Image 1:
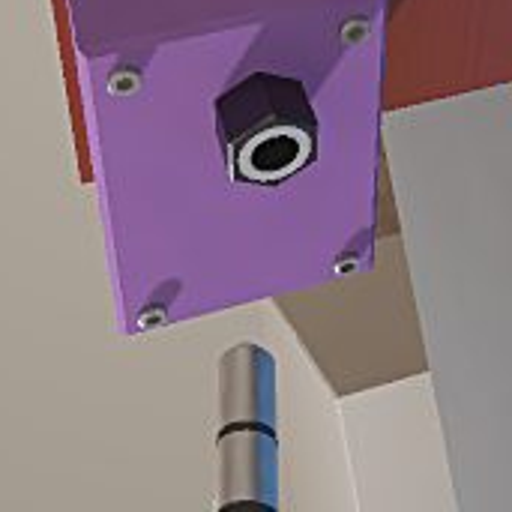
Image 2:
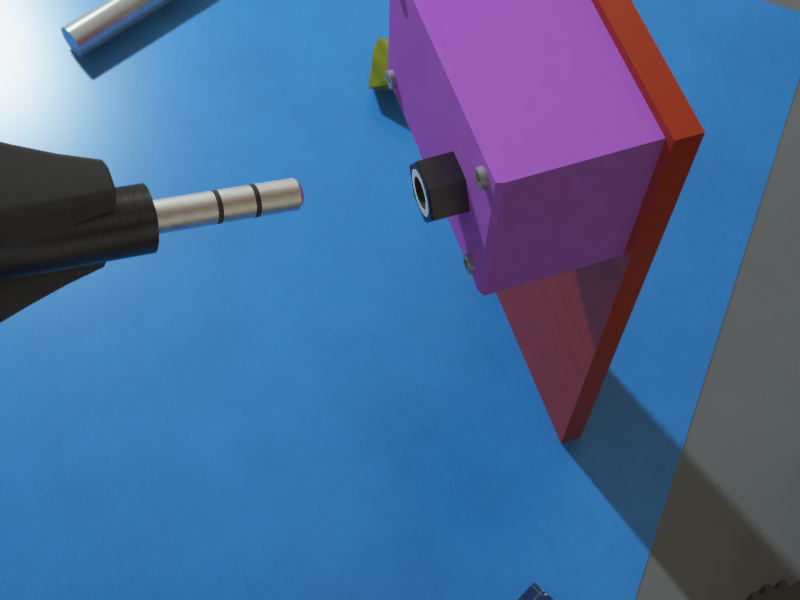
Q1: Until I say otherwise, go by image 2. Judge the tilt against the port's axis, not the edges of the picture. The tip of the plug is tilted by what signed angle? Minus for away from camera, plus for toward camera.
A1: -14°

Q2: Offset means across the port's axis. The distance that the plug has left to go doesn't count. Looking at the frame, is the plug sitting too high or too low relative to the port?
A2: Too high

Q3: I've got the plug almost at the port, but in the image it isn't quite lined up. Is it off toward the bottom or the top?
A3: top

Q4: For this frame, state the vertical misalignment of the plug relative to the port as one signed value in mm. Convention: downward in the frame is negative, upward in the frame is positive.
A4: +6.2 mm

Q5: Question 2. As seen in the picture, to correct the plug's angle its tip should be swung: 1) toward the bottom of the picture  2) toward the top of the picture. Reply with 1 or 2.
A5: 2

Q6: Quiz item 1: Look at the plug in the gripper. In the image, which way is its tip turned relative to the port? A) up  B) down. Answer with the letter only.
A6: B

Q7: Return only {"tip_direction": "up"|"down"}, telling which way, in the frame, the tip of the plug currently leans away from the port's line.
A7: {"tip_direction": "down"}

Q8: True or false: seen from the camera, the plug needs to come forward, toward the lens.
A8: False
